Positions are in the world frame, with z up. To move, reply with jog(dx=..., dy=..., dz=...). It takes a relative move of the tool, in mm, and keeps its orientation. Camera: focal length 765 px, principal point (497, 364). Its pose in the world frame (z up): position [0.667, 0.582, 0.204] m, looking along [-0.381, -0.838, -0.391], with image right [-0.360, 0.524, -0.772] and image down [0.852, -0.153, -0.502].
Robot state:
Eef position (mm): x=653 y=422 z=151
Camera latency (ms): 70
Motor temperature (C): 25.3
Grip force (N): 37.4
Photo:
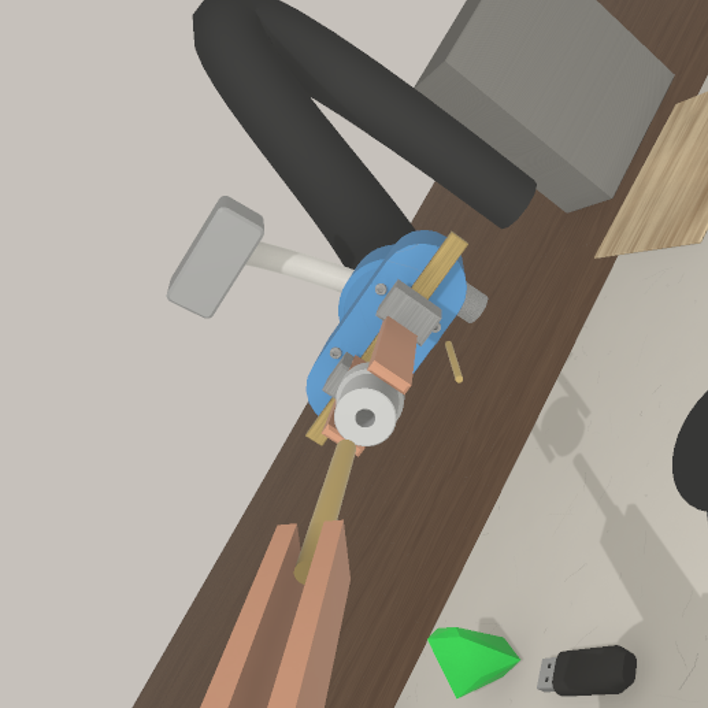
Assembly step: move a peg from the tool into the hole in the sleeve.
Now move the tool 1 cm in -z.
jog(dx=0, dy=0, dz=-10)
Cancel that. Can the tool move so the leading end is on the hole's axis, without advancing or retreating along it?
jog(dx=-2, dy=2, dz=-2)
